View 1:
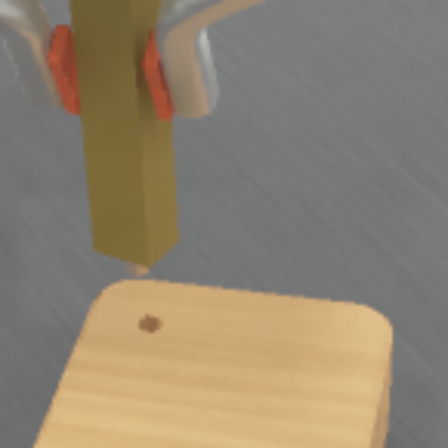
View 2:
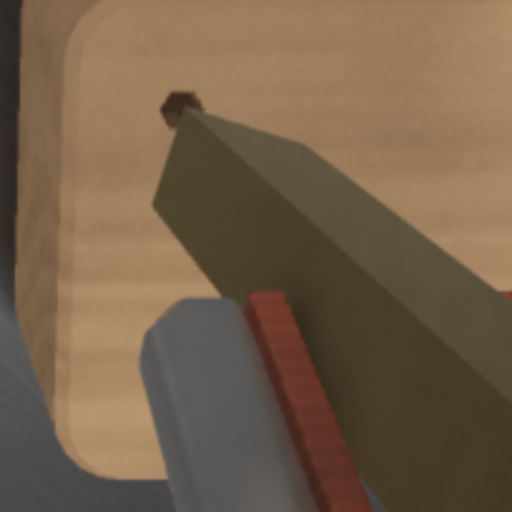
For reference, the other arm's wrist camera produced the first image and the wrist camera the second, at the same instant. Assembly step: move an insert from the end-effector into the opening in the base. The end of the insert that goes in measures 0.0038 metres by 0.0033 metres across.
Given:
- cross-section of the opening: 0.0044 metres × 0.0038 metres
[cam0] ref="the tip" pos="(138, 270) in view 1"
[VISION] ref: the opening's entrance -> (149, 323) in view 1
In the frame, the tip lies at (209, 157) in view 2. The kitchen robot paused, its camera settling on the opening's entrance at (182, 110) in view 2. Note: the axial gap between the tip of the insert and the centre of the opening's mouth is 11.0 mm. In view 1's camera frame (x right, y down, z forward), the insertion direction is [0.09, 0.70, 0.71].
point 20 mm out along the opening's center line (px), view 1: (141, 227)
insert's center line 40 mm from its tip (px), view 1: (120, 38)
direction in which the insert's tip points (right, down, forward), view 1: [0.08, 0.77, 0.63]
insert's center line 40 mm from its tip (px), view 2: (467, 409)
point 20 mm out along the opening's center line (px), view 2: (266, 209)
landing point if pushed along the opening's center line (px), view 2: (169, 108)
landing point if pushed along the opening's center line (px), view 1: (142, 321)

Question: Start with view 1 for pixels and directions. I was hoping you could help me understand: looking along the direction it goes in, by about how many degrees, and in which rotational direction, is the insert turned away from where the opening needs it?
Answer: 18° clockwise

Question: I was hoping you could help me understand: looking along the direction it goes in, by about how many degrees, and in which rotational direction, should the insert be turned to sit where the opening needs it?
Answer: 18° counterclockwise

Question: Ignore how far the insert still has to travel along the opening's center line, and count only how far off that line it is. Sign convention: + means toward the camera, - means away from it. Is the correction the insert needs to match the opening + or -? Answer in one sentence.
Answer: The correction is +.

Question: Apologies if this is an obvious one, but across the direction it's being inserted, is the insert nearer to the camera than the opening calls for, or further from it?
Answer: further

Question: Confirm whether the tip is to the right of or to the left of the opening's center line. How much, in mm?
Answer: left, 1.1 mm

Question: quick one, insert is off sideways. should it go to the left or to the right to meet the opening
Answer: to the right

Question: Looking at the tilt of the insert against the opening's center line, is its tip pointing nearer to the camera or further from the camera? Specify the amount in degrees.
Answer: nearer, 6 deg

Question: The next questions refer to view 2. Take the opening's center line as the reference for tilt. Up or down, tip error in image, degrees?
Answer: Down 6°

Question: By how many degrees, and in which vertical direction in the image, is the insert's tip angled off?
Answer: 6° down
